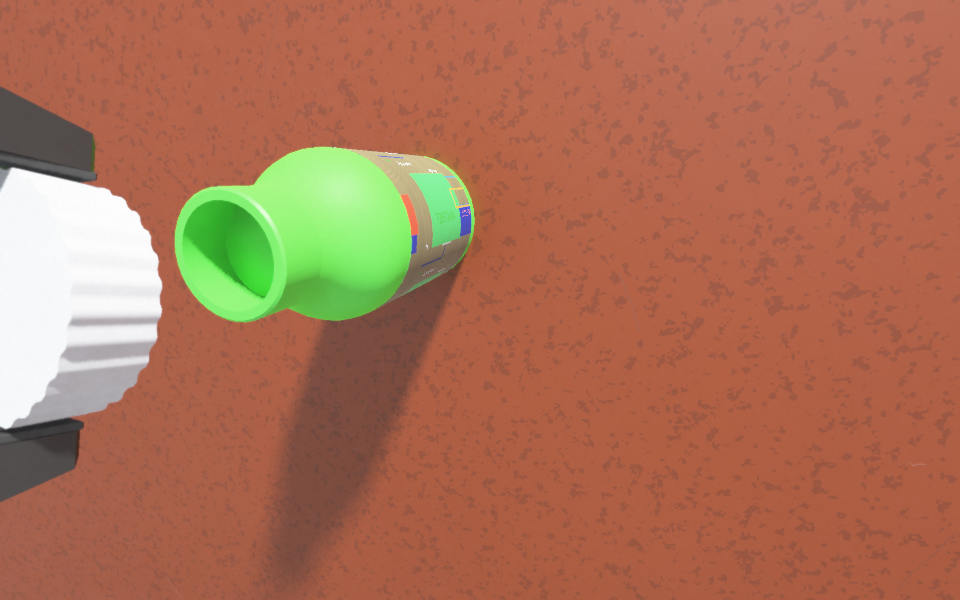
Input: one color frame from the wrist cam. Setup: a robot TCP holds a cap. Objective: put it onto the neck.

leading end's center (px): [78, 299]
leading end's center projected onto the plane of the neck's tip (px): [227, 266]

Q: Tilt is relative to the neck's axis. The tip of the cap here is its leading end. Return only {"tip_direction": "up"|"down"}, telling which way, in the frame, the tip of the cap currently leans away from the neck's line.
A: {"tip_direction": "down"}

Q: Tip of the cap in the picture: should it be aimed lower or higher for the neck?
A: higher
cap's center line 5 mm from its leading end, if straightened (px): [43, 307]
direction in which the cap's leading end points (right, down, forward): [0.32, 0.02, 0.95]

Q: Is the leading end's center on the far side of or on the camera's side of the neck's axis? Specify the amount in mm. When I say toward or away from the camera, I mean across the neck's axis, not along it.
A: far side, 0.5 mm
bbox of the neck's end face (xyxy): [174, 189, 282, 320]
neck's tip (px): [226, 257]
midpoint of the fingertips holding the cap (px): [71, 299]
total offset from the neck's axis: 2.0 mm
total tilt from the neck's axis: 15°
